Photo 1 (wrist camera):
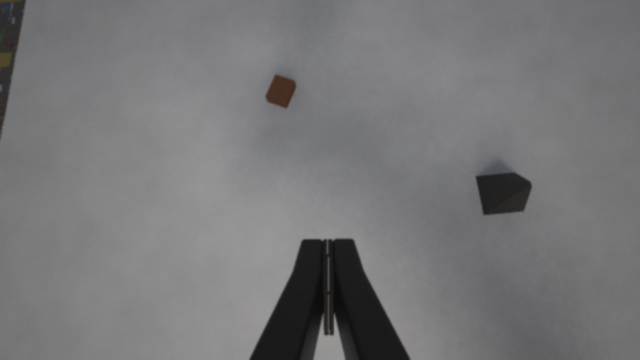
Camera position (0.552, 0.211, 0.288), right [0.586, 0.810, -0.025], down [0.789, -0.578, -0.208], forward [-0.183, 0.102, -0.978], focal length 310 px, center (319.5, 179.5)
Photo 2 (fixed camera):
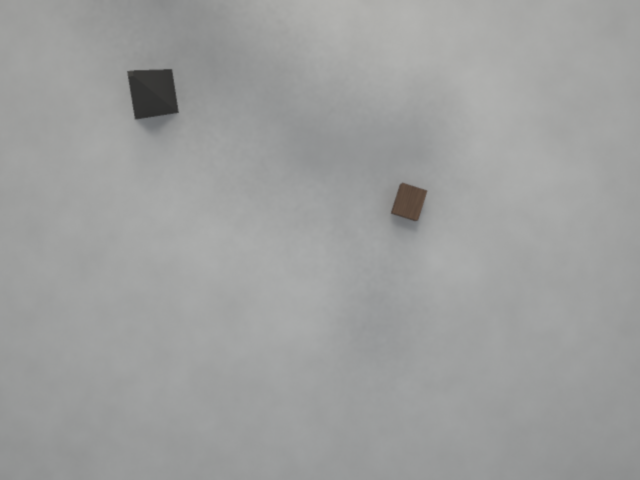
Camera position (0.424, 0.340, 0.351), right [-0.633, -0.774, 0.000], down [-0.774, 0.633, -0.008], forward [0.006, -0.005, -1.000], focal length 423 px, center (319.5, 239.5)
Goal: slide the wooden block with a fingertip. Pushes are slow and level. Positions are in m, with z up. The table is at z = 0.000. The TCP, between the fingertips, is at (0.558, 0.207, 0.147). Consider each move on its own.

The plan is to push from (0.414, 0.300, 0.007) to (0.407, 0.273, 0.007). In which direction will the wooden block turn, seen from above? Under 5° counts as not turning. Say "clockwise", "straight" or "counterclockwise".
counterclockwise

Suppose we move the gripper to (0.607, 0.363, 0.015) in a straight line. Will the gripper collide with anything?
Yes.

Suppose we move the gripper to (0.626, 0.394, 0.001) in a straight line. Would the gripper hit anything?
Yes

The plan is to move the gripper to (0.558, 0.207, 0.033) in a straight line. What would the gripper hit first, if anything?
Nothing

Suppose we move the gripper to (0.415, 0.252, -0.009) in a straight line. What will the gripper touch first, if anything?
The table
